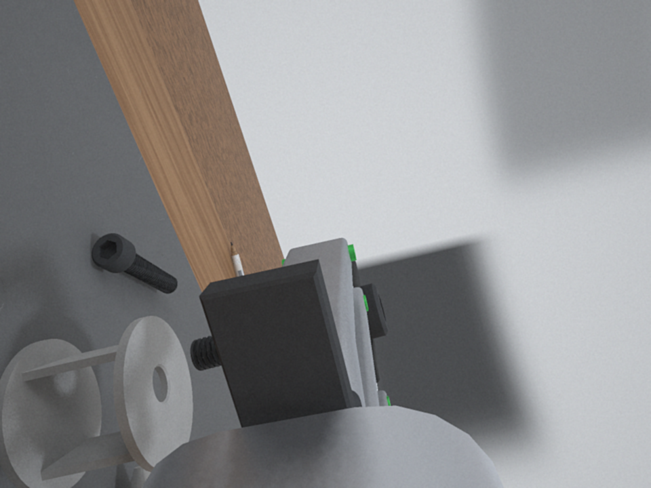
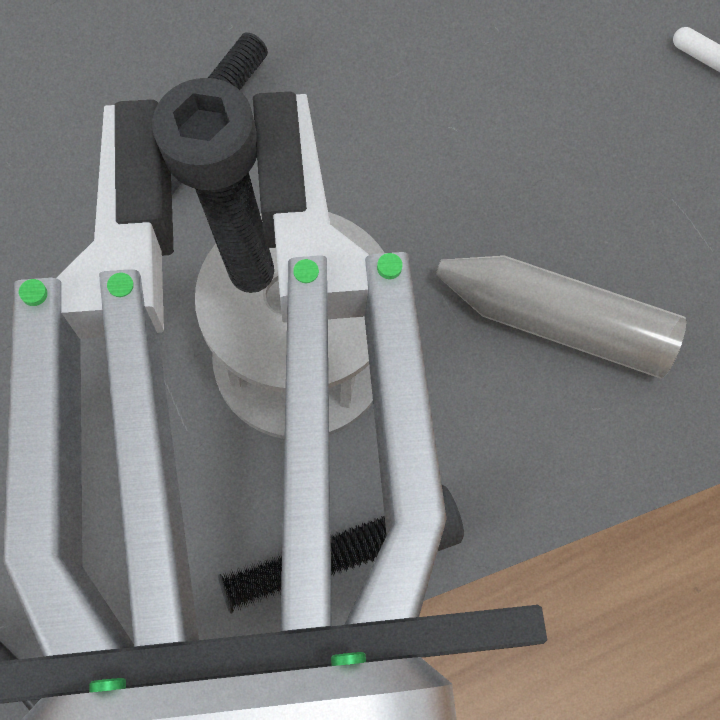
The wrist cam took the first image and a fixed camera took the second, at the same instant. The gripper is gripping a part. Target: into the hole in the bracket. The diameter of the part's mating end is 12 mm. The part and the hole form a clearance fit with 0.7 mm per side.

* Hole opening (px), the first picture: (161, 383)
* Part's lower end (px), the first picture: (197, 355)
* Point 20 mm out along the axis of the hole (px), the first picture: (212, 372)
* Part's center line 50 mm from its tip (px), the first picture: (326, 322)
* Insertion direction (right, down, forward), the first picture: [-0.97, 0.23, 0.05]
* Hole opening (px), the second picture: (289, 292)
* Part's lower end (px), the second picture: (252, 272)
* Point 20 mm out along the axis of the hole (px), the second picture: (286, 257)
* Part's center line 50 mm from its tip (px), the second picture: (219, 173)
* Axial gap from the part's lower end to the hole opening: 17.8 mm
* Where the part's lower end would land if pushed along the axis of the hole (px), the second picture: (256, 303)
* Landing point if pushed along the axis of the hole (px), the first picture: (151, 365)
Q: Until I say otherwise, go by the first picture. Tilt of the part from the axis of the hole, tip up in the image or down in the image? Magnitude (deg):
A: Down, 1°
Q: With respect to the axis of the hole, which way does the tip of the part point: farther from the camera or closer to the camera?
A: Farther
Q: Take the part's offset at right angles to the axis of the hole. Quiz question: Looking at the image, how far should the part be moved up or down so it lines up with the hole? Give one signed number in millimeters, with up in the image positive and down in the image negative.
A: -7.3 mm
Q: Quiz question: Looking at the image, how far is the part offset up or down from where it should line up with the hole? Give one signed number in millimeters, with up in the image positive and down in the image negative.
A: +7.3 mm
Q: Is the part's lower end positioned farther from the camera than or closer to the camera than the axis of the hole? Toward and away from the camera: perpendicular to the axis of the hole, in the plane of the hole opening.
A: Closer
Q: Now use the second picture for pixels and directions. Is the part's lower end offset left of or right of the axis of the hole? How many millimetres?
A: Left, 9.4 mm
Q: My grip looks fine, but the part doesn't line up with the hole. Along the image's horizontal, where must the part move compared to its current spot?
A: To the right of it.
